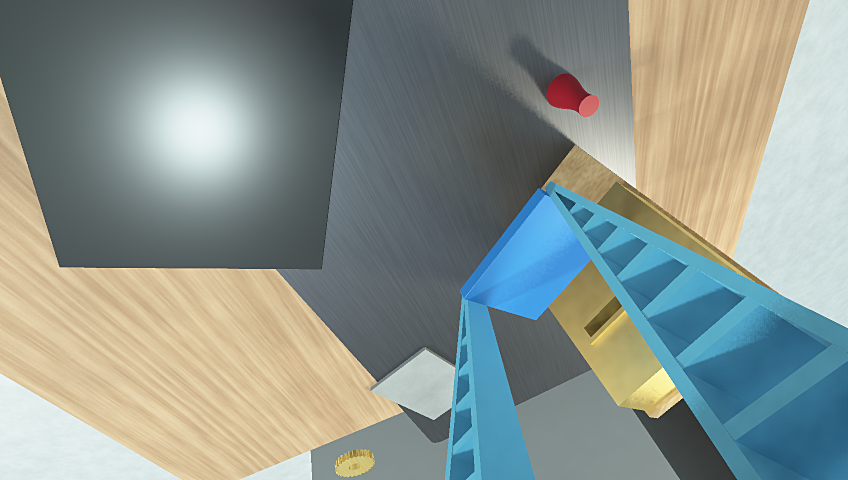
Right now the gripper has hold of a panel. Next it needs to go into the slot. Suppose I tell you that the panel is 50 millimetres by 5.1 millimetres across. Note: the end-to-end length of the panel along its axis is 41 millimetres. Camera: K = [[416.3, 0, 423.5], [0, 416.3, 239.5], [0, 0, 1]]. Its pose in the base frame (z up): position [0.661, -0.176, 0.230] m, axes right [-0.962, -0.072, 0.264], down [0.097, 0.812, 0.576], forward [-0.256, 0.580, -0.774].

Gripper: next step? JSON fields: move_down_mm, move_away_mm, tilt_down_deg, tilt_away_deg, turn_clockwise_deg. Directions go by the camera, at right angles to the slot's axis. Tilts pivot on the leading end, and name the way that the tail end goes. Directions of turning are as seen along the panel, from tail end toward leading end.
{"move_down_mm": -0.4, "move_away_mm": 0.2, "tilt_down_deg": 0, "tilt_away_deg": 0, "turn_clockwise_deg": 0}
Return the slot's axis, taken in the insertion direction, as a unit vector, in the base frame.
[-0.88, 0.47, 0.00]
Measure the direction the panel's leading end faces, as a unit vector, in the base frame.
[-0.88, 0.47, 0.00]
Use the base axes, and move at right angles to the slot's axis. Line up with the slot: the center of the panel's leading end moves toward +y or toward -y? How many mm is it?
0 mm
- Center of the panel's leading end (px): [570, 274]
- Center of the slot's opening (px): [624, 295]
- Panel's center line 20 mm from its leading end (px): [538, 261]
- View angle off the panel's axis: 40.4 deg
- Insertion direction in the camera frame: [0.81, 0.30, 0.50]
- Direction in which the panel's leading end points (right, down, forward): [0.81, 0.30, 0.50]
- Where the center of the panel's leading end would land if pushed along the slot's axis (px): [624, 296]
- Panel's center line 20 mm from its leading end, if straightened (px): [538, 261]
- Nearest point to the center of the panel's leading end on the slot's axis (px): [570, 273]
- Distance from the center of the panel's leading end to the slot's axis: 0 mm
